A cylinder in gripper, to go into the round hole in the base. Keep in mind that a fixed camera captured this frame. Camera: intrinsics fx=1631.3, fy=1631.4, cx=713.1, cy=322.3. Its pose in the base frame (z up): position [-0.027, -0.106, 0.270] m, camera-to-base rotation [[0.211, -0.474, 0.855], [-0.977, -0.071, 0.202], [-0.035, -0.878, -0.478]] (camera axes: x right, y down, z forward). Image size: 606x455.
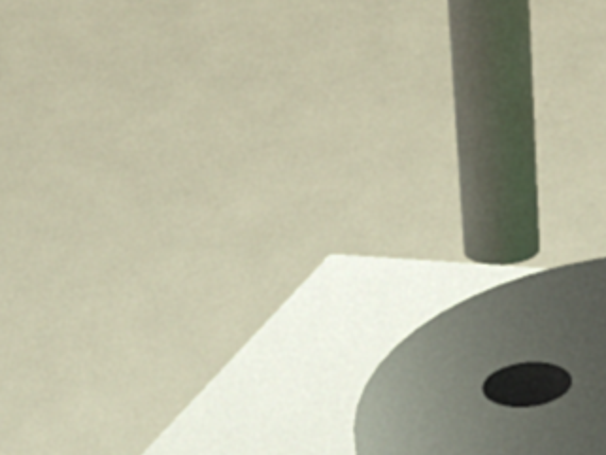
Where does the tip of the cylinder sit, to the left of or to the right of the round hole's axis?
left
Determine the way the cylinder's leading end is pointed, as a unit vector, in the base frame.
[-0.06, 0.03, -1.00]
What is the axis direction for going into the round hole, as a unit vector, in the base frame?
[0.00, 0.00, -1.00]
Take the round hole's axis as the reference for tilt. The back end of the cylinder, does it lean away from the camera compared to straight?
Yes
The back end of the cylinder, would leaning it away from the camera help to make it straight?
No
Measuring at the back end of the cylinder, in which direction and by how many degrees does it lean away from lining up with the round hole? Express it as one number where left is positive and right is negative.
-3°
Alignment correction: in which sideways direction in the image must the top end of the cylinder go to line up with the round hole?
Left
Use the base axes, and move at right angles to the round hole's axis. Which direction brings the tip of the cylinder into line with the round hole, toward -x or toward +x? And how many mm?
0.6 mm +x
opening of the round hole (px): [527, 384]
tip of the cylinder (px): [502, 250]
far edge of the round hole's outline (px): [524, 362]
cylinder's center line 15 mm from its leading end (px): [495, 135]
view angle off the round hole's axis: 60°
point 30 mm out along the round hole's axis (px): [504, 171]
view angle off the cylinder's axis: 67°
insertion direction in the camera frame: [0.04, 0.88, 0.48]
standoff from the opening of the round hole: 19.6 mm
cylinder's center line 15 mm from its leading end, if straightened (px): [489, 137]
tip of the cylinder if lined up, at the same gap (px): [513, 248]
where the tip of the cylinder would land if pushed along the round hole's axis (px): [516, 385]
